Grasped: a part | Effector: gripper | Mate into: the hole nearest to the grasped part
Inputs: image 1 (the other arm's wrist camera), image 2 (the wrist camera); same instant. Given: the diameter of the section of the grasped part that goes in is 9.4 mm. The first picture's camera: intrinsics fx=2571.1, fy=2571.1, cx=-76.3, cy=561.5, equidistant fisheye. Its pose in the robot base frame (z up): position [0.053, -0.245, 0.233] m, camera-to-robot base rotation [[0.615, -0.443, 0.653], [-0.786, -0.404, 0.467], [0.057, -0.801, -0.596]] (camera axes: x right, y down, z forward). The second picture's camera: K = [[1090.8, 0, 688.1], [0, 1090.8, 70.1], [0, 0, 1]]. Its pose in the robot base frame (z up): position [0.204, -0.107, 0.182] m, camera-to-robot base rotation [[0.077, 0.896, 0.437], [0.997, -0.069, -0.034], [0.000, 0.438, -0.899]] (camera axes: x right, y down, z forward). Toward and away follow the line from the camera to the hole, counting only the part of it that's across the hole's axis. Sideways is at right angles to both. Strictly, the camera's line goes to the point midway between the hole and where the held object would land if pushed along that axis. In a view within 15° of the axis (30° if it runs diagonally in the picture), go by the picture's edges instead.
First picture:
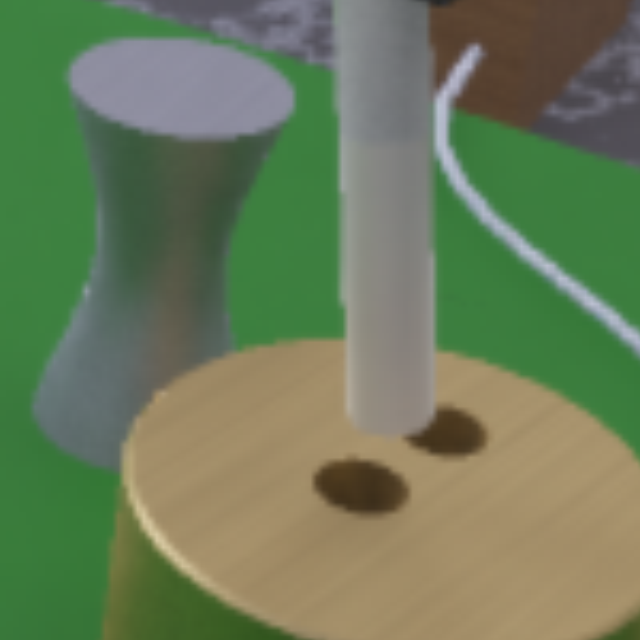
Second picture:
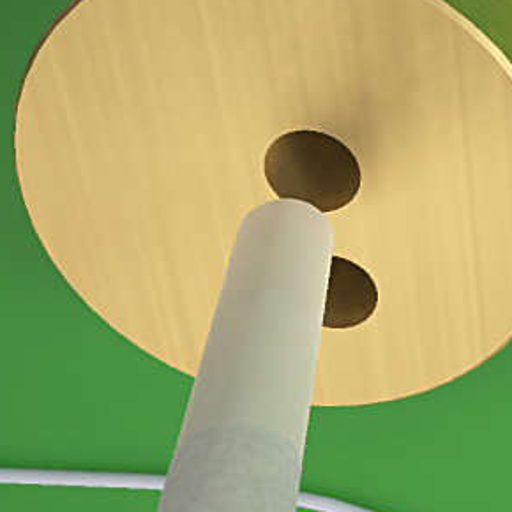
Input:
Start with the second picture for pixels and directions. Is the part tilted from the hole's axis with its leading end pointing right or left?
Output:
Left

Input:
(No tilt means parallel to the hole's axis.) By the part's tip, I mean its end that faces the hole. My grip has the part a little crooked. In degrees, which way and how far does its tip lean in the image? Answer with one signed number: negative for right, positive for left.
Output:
10°

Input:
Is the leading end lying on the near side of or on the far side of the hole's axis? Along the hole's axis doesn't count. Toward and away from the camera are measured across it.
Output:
Far side

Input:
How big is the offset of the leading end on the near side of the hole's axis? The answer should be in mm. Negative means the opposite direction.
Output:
-2.5

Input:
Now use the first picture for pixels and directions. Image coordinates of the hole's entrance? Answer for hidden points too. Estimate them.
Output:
(361, 486)

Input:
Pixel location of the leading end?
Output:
(390, 419)

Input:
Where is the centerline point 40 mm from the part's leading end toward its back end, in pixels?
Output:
(383, 57)

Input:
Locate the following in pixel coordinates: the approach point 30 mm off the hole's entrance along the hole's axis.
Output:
(405, 242)

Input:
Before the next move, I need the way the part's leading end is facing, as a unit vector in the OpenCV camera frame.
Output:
[0.09, 0.87, 0.48]

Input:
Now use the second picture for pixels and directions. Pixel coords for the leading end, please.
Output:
(287, 233)

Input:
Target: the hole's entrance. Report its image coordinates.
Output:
(312, 172)

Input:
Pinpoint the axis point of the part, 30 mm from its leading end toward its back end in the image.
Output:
(241, 447)

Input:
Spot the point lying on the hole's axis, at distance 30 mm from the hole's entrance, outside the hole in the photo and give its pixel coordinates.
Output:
(201, 359)

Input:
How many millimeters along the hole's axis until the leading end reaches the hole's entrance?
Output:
7.7 mm

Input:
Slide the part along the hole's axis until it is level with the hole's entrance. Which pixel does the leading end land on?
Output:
(310, 192)

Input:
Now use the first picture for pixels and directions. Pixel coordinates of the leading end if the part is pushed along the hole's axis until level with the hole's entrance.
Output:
(379, 479)

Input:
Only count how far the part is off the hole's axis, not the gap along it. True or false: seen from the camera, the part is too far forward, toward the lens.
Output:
False
